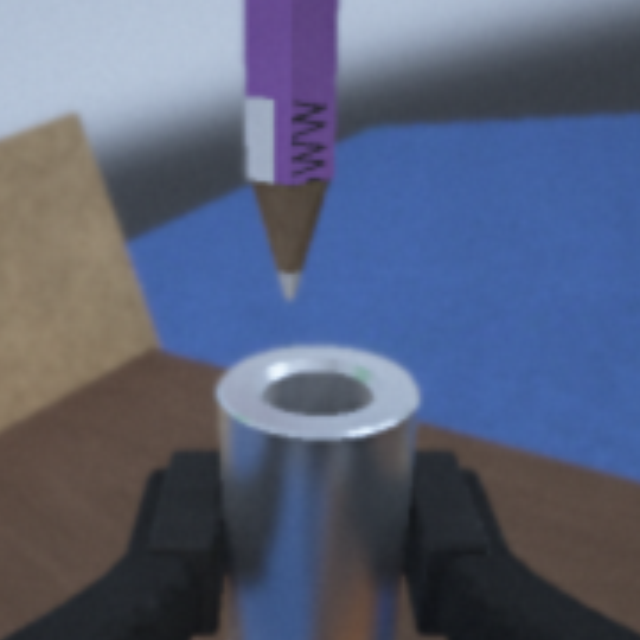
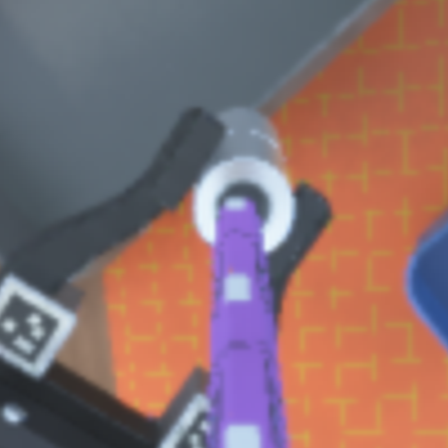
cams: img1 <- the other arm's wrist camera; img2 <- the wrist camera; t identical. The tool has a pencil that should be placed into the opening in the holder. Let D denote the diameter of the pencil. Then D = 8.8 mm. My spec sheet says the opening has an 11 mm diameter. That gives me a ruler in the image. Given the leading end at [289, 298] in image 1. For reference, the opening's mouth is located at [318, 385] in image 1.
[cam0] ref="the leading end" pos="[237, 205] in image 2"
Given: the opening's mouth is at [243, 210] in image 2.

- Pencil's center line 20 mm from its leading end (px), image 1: [290, 72]
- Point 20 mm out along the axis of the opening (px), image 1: [322, 180]
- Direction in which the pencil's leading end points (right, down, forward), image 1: [0.00, 0.85, 0.52]
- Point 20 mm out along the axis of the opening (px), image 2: [245, 236]
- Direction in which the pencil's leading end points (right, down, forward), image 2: [0.00, -0.47, 0.88]
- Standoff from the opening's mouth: 8.5 mm
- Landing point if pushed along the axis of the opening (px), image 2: [237, 195]
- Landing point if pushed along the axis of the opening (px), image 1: [289, 378]
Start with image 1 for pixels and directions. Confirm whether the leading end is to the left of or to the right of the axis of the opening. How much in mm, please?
Left, 2.9 mm
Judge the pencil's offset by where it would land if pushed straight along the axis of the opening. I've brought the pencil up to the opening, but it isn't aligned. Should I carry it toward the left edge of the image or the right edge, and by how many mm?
The right edge, 2.9 mm
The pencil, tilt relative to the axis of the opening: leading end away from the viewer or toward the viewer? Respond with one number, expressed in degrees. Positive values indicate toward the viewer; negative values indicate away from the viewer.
0.0
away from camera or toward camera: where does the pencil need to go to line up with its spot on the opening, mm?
toward camera, 1.6 mm
